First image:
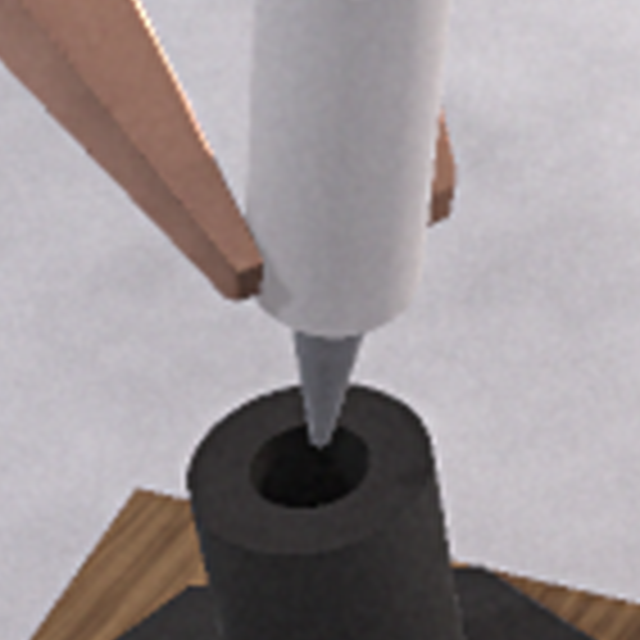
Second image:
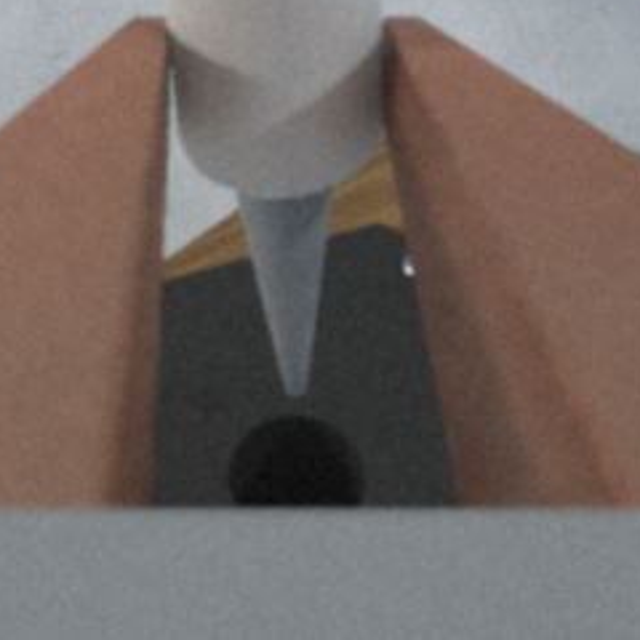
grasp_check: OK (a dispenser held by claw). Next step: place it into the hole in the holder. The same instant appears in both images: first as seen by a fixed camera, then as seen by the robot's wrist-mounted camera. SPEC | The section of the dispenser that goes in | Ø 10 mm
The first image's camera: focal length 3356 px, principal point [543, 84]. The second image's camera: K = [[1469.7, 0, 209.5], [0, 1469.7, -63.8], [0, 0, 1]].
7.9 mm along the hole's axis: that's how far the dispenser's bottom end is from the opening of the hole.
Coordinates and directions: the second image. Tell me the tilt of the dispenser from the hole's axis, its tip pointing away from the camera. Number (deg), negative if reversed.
-15
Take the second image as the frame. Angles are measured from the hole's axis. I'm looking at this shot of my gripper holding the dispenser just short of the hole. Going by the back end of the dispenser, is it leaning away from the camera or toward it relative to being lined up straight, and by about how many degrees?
Away from the camera, 15°
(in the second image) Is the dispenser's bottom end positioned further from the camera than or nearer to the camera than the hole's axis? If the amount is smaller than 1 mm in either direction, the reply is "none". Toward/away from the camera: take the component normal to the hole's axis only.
further
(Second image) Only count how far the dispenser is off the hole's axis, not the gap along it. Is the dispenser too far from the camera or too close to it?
Too far from the camera, by 5.0 mm.
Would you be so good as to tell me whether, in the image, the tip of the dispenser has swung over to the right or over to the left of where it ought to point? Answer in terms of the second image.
It has swung 6° over to the right.
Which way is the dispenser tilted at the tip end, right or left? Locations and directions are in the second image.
Right
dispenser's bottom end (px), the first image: [320, 438]
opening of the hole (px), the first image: [309, 465]
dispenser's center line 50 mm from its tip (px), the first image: [342, 130]
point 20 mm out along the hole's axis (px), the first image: [282, 325]
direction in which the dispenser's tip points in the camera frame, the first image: [-0.09, 0.65, 0.75]
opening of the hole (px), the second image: [296, 478]
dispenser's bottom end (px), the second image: [295, 387]
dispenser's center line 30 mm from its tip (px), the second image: [280, 127]
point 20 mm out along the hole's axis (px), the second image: [305, 369]
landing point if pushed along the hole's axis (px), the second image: [292, 429]
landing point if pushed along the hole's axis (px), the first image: [330, 493]
